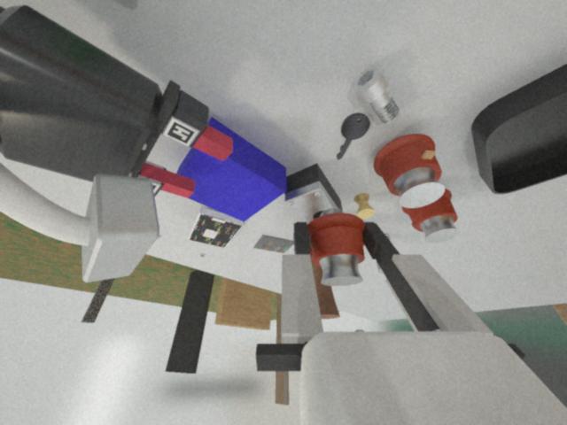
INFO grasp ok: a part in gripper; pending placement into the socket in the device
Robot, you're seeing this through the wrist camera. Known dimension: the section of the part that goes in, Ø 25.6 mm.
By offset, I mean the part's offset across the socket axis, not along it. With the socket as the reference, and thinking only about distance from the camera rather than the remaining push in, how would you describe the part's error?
Closer to the camera than the target
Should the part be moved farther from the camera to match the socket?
Yes
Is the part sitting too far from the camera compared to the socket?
No
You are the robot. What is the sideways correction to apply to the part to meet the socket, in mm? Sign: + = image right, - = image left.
-10 mm
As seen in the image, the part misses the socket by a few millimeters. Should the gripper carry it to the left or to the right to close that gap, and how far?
To the left, 10 mm
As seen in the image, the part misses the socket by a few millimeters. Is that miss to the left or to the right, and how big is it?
To the right, 10 mm
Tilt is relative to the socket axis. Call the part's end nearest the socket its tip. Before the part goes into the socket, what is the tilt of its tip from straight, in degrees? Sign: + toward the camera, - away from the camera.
+4°
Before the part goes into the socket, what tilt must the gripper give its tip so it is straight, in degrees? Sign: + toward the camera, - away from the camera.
-4°
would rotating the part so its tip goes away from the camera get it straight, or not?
yes
